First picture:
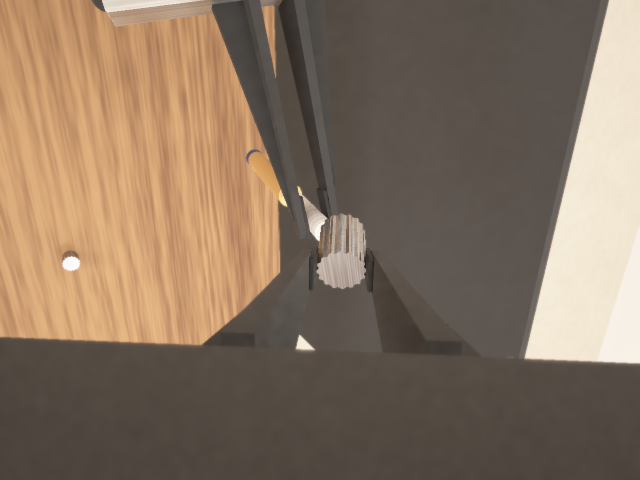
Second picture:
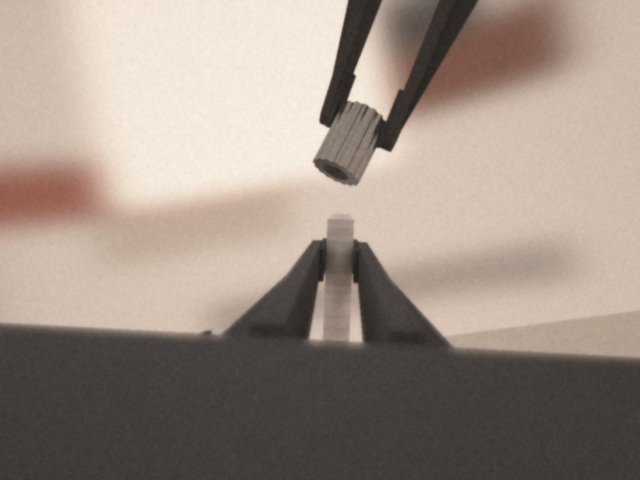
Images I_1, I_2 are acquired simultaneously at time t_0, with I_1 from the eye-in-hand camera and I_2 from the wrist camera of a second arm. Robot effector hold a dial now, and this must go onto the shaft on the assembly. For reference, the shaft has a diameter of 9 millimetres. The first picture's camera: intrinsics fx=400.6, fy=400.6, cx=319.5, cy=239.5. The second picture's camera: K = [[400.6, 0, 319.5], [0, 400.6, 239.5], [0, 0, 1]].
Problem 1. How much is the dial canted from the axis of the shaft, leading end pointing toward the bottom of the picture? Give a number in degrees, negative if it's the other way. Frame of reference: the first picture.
-15

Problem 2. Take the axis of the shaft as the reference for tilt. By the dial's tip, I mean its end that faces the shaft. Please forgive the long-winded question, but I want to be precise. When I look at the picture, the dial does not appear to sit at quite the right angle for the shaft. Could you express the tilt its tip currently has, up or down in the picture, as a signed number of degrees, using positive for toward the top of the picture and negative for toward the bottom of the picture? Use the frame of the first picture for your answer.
+15°
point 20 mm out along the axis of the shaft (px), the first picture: (345, 253)

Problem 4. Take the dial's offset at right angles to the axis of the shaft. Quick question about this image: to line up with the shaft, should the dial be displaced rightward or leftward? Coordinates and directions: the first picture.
It should be displaced leftward.

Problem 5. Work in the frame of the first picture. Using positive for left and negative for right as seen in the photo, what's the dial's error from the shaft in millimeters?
-1.5 mm
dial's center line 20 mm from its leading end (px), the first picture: (341, 268)

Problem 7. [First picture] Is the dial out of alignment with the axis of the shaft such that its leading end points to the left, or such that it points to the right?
right

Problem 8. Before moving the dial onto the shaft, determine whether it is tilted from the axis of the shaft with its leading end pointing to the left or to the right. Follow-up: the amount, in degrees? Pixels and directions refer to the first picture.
right, 21°
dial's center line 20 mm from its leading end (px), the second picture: (362, 120)
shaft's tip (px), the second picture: (340, 214)
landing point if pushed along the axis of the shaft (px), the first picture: (330, 220)
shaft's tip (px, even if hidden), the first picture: (326, 233)
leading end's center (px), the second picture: (335, 172)
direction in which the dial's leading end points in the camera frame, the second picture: [-0.45, 0.88, -0.16]
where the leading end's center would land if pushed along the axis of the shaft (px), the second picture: (333, 213)
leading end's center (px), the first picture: (342, 232)

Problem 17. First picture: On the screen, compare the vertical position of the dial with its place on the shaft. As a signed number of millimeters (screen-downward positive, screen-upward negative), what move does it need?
+5.2 mm
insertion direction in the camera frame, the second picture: [-0.04, 1.00, 0.03]
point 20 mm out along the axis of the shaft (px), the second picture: (343, 153)

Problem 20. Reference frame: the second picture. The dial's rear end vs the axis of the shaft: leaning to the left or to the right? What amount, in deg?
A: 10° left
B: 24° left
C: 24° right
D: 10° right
C

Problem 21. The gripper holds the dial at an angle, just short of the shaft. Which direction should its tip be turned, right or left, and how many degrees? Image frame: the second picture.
Right, 24 degrees
